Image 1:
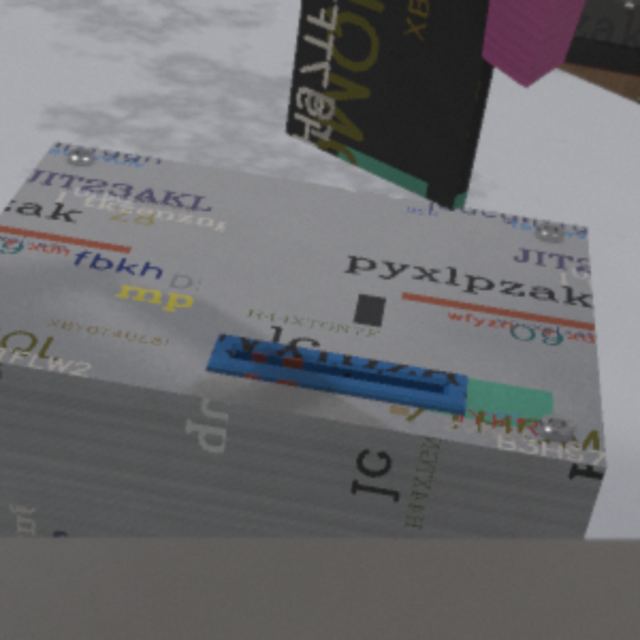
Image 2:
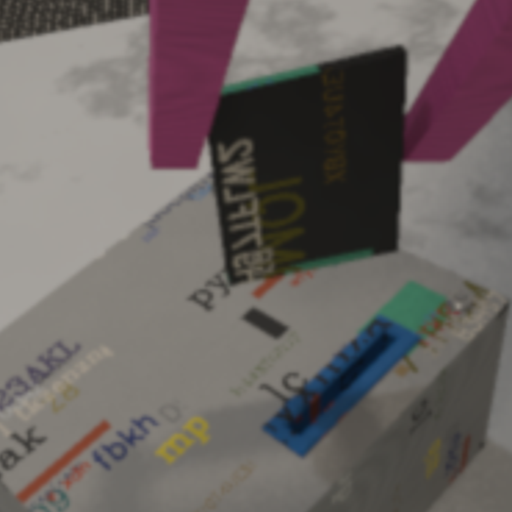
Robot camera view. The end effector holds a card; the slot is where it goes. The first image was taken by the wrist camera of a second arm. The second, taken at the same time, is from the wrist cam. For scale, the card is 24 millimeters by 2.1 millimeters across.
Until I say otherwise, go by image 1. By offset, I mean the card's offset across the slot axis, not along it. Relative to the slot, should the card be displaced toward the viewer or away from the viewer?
Toward the viewer

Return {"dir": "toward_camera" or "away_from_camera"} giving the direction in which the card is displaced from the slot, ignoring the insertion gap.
{"dir": "away_from_camera"}

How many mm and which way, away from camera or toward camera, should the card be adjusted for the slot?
5 mm toward the camera.

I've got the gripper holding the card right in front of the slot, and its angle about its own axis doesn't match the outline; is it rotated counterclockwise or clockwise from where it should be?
It's rotated 36° clockwise from where it should be.

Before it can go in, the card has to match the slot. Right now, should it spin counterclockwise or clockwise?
counterclockwise
